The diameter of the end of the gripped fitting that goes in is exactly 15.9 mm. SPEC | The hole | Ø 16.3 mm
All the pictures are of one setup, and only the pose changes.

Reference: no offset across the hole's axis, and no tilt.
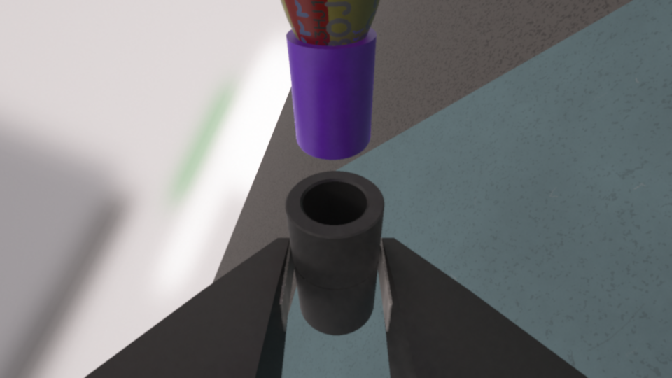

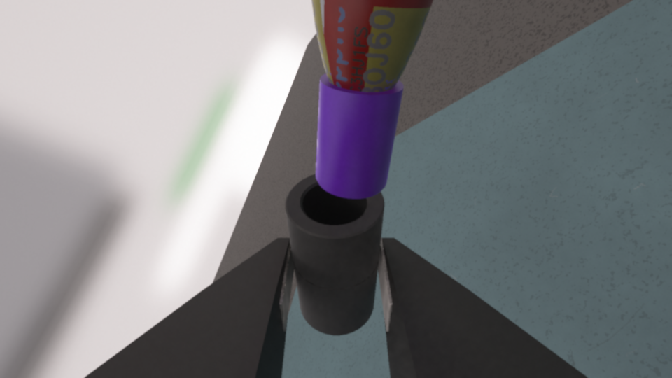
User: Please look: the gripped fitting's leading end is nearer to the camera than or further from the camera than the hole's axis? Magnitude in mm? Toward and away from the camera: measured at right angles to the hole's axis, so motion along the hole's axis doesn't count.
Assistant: nearer, 4 mm
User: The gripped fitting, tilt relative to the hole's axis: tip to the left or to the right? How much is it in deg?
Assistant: left, 5°
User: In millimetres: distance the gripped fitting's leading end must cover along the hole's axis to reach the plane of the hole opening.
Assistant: 10 mm

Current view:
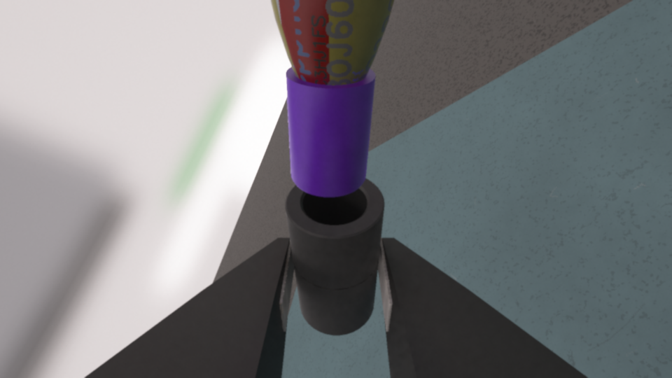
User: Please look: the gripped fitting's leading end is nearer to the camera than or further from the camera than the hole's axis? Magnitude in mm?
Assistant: nearer, 6 mm
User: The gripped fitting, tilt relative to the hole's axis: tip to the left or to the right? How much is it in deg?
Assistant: left, 3°
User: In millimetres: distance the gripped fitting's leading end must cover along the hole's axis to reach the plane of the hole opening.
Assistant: 12 mm

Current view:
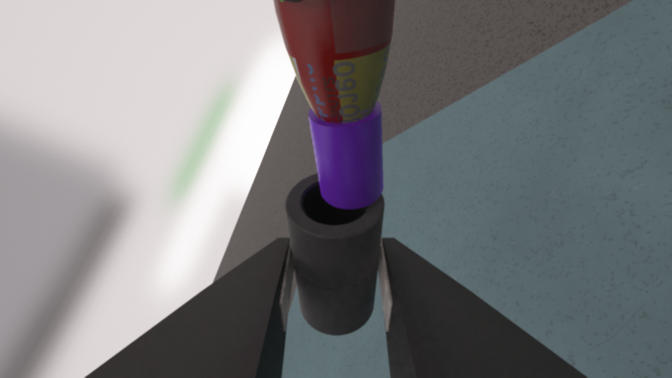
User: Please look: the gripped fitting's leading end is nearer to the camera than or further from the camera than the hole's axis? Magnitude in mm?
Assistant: further, 3 mm
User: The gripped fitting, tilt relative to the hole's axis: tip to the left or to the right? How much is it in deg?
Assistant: right, 5°
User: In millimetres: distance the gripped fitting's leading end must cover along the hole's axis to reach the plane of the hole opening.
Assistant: 1 mm

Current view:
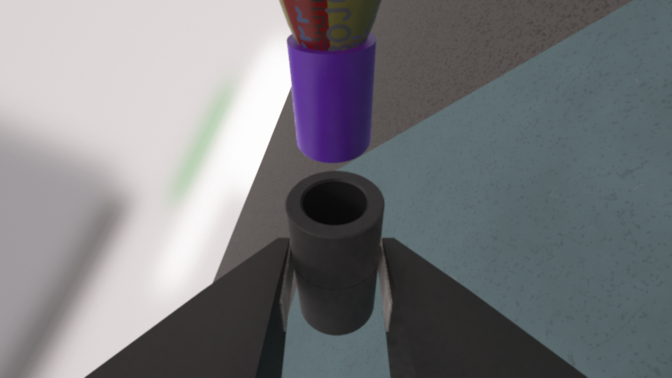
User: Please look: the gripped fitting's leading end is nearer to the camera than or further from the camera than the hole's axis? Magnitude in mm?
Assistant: 0 mm
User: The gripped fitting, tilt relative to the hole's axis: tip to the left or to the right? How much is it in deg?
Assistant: 0°
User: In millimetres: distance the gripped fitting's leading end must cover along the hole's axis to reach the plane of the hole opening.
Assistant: 17 mm

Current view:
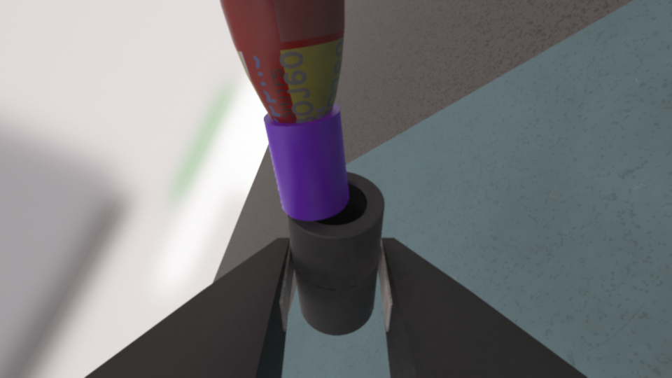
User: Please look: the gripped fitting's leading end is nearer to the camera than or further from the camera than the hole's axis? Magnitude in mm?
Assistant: nearer, 4 mm
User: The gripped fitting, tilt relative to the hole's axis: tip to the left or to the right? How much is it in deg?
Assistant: right, 5°
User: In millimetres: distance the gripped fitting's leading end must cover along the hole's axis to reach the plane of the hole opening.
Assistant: 3 mm
